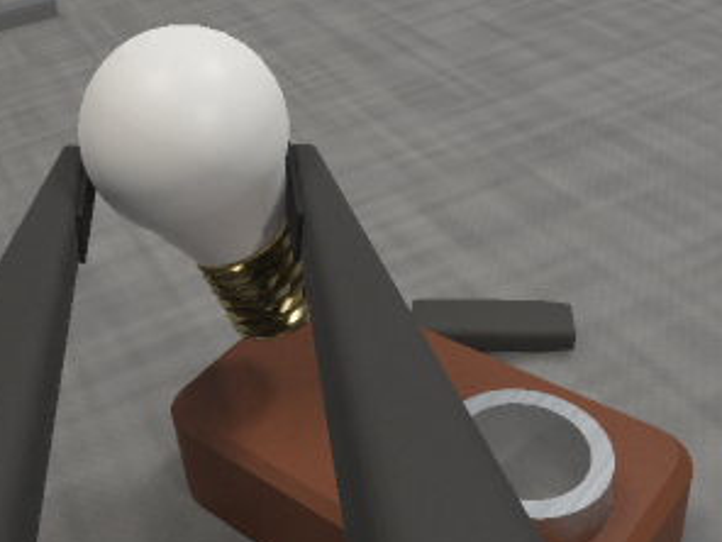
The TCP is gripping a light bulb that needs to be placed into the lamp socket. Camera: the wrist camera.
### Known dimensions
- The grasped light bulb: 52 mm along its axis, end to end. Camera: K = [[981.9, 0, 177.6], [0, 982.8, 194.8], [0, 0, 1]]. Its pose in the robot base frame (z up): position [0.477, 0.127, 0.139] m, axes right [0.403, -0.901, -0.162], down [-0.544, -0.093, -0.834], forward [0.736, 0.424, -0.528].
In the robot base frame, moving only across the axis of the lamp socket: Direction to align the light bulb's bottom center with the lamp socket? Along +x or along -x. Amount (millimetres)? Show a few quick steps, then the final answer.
Move right ≈ 34.5 mm, along [0.28, -0.96, 0.00]
Move to the far side ≈ -25.8 mm, along [0.96, 0.28, 0.00]
x: 34.5 × 0.28 + -25.8 × 0.96 = -15.1 mm
Answer: 15.1 mm -x
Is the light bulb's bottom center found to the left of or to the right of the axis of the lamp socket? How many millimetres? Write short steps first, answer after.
Bottom at (279, 306), lamp socket at (522, 449)
Gap along the axis ≈ 6.0 mm
Pushed straight in, it lands at (283, 334)
Its miss has a component of 229.2 px left
Scale that way ≈ 6.64 px/mm
Offset = 229.2 / 6.64 = 34.5 mm
Answer: 34.5 mm left
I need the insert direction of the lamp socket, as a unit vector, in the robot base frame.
[0.00, 0.00, -1.00]
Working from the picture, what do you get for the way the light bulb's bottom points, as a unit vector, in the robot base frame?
[0.10, -0.27, -0.96]
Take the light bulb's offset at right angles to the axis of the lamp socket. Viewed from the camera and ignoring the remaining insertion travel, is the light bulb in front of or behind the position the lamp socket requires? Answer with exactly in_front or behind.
behind
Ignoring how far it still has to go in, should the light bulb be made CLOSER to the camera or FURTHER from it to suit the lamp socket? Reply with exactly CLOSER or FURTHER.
CLOSER
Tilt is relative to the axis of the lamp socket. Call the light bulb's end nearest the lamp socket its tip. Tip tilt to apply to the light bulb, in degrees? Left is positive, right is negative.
+17°
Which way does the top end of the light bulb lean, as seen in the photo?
Left
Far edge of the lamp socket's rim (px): (513, 403)
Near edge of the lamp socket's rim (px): (533, 500)
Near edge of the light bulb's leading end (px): (278, 338)
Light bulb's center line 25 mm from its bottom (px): (215, 189)
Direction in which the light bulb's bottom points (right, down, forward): [0.44, 0.77, 0.47]
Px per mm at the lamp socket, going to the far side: 5.6
